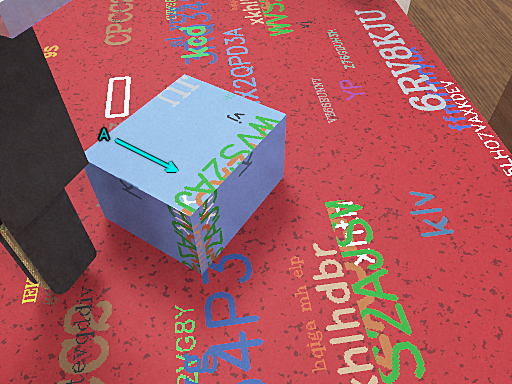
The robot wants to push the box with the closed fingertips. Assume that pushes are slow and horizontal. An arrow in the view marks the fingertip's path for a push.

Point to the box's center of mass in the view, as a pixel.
[192, 167]
